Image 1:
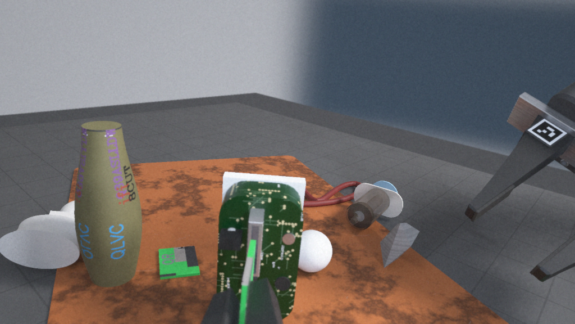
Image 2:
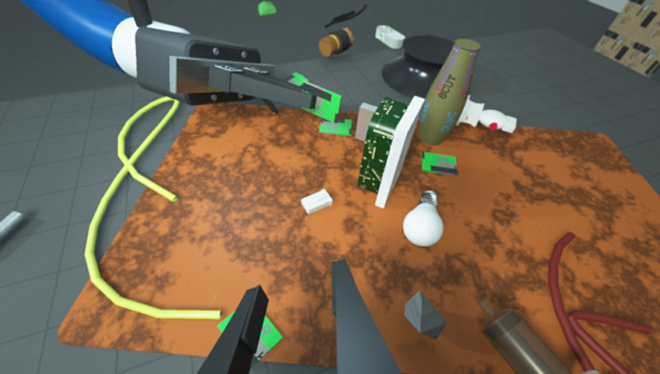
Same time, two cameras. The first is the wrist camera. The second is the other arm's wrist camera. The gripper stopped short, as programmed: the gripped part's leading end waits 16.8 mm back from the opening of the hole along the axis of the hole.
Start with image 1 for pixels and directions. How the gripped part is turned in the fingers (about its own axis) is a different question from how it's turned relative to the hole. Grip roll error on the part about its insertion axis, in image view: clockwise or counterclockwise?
clockwise
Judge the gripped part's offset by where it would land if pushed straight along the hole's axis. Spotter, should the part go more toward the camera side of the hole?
No
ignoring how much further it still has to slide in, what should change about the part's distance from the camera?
make it farther
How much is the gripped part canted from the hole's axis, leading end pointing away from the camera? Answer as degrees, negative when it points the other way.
4
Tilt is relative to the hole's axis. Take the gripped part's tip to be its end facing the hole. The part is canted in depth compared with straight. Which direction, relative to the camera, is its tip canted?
Away from the camera
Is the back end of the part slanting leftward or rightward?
It slants leftward.
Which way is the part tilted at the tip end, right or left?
Right
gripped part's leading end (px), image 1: (251,266)
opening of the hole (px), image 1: (253,250)
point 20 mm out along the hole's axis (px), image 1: (250,277)
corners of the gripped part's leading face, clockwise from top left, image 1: (250,239), (255,240), (251,292), (246,292)
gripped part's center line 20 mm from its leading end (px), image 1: (246,295)
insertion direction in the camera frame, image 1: [-0.01, -0.35, 0.93]
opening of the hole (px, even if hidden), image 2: (358,120)
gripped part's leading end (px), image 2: (339,110)
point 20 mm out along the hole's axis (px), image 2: (334,112)
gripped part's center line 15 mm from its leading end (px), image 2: (321,103)
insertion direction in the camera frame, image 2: [0.89, 0.37, -0.26]
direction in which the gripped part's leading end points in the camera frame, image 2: [0.87, 0.44, -0.21]
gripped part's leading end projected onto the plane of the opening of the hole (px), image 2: (359,117)
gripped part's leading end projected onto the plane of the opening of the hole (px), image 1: (253,244)
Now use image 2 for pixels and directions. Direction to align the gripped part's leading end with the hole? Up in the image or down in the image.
down
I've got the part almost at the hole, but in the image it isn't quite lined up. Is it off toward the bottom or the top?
top
